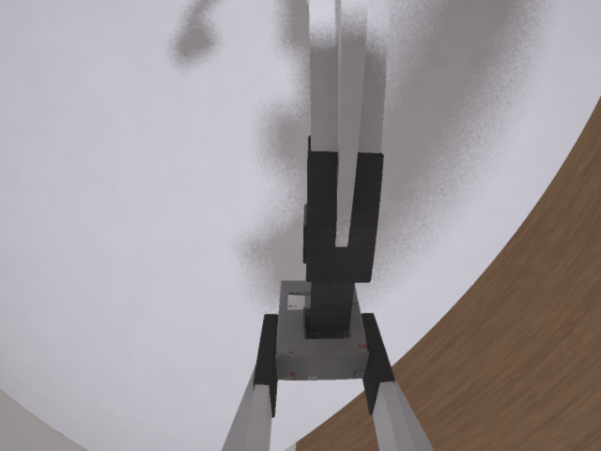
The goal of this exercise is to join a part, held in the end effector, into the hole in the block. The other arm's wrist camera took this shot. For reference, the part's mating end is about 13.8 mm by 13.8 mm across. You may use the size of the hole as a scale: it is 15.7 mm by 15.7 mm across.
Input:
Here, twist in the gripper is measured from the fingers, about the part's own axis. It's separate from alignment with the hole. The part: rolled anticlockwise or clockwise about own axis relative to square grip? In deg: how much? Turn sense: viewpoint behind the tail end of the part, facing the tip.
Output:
0 deg
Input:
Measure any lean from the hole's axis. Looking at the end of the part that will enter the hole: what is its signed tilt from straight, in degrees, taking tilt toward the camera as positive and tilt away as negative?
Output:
5°
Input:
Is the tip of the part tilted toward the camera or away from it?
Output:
toward
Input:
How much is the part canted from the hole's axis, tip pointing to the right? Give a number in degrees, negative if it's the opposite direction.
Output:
0
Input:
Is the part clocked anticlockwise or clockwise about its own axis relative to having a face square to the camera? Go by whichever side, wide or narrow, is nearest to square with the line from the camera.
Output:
anticlockwise
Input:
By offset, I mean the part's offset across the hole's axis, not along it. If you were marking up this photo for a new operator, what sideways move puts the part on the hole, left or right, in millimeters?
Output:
Left, 0.8 mm
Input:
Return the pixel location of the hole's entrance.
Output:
(326, 321)
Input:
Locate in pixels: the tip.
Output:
(329, 319)
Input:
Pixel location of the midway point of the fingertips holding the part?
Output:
(335, 257)
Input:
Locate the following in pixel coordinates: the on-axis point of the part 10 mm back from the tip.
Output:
(330, 297)
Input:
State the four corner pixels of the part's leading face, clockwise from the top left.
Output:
(312, 308), (344, 308), (346, 329), (312, 329)
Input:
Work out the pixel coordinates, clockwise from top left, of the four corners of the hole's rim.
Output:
(305, 307), (345, 307), (349, 337), (305, 337)
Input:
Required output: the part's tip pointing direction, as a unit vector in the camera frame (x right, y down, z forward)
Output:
[0.00, 0.92, 0.40]
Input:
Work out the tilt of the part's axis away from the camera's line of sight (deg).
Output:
50
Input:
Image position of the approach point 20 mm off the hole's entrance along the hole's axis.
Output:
(329, 280)
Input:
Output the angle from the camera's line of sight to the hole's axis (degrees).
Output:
44
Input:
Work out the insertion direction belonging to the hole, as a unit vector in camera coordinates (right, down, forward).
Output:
[0.00, 0.88, 0.48]
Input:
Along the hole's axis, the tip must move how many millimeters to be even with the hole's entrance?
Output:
1.2 mm
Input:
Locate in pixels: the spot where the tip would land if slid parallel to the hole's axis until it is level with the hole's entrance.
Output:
(328, 321)
